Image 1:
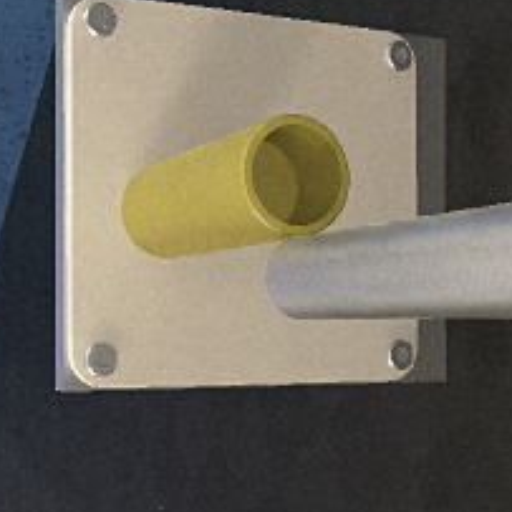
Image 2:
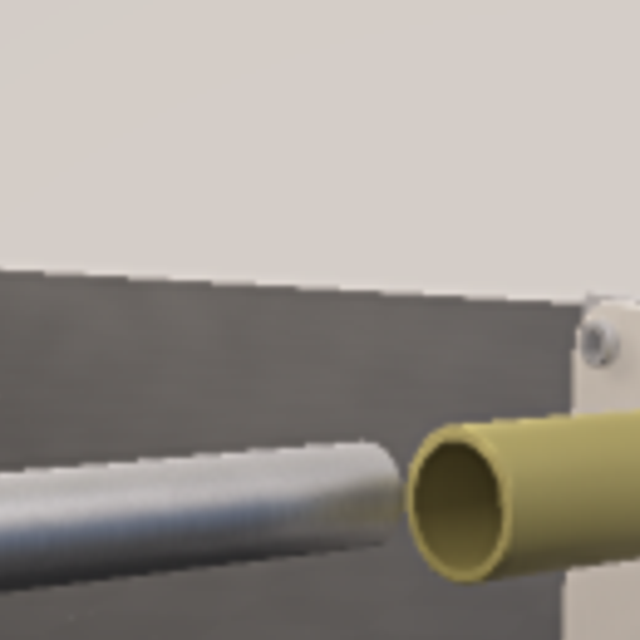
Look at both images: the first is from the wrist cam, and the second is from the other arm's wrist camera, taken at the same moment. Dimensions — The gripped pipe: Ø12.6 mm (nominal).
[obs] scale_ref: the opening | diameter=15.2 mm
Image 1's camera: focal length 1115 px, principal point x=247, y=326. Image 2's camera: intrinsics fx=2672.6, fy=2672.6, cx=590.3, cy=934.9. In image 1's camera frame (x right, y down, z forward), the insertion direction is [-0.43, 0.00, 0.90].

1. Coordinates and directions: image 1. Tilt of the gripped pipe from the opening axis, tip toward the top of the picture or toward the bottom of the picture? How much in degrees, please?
0°
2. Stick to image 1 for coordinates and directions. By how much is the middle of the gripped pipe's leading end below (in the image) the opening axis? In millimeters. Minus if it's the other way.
15.2
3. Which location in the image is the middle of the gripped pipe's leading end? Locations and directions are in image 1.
x=302, y=278
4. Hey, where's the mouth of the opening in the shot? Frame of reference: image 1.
x=297, y=175
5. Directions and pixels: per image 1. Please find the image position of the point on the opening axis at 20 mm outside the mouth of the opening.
x=367, y=156
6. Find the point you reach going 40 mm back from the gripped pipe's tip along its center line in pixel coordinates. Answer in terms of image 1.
x=462, y=264
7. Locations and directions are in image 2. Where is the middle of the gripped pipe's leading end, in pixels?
x=368, y=494
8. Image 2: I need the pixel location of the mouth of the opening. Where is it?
x=457, y=505
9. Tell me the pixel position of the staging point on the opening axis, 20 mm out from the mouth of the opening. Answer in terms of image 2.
x=329, y=521
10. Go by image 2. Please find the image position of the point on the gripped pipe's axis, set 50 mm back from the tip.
x=21, y=531
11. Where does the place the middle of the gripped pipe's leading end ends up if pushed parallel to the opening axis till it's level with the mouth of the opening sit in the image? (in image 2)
x=369, y=494
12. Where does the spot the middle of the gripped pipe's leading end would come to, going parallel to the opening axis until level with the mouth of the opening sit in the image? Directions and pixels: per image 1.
x=302, y=278
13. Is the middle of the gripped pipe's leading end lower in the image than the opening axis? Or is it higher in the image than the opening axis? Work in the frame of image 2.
Higher
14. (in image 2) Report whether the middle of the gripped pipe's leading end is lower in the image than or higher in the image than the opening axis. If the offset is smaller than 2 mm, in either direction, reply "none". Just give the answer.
Higher
